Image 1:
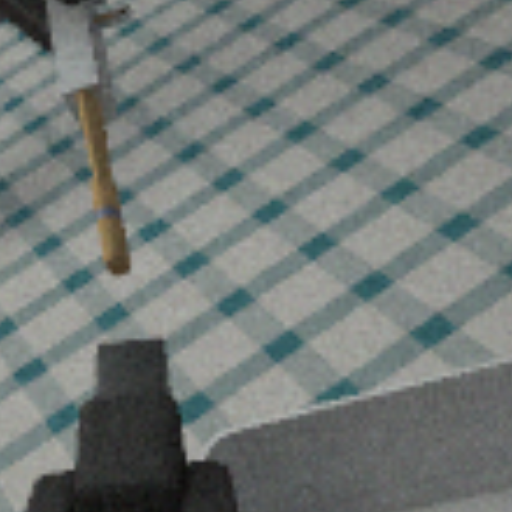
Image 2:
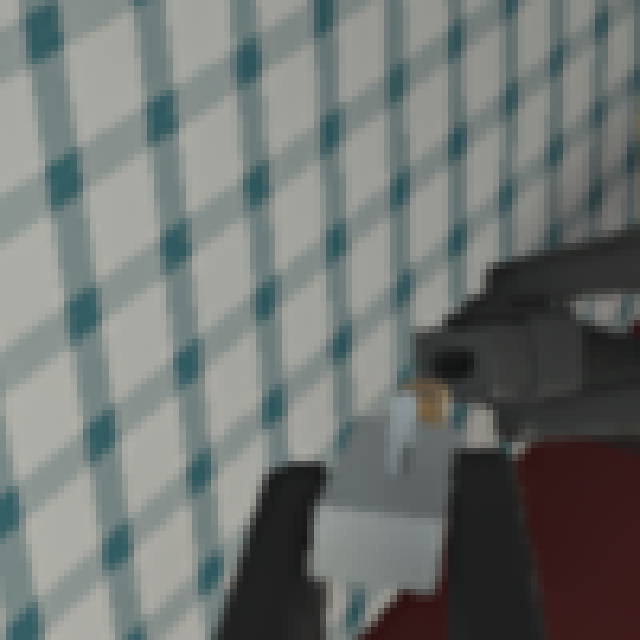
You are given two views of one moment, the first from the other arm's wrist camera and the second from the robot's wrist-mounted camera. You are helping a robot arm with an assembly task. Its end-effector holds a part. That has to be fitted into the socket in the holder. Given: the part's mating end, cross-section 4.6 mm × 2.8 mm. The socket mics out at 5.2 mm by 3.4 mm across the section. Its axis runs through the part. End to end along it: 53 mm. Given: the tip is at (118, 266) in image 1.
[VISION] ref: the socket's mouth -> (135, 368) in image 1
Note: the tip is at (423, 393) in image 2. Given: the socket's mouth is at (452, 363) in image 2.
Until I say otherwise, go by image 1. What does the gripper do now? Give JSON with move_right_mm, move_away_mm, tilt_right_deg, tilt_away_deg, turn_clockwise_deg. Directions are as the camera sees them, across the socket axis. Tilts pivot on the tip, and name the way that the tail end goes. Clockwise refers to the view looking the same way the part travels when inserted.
{"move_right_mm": 2.4, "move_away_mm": 3.0, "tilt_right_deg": 10, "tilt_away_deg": 20, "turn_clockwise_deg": -12}
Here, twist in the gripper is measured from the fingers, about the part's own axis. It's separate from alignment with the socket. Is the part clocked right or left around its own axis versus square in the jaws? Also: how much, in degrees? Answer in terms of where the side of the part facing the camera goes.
Hard to tell from this view: somewhere between 43° left and 6° left. I'd look again from closer, or from another side.
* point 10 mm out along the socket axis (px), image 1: (136, 312)
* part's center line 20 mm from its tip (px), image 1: (95, 135)
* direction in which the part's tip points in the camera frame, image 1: [0.17, 0.88, -0.45]
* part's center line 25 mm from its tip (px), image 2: (405, 452)
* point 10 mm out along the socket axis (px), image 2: (412, 371)
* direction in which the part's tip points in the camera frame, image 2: [0.05, -0.16, 0.99]
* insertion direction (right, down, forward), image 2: [0.41, -0.05, 0.91]
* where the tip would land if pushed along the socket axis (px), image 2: (482, 380)
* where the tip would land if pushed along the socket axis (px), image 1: (114, 348)
